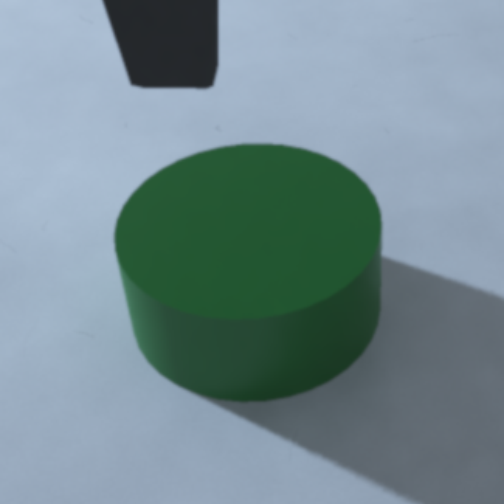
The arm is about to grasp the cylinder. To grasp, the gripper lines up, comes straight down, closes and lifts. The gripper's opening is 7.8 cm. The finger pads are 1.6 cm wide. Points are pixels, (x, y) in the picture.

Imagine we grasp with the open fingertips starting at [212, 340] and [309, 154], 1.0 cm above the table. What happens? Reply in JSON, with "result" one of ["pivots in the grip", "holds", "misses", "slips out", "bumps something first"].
{"result": "bumps something first"}
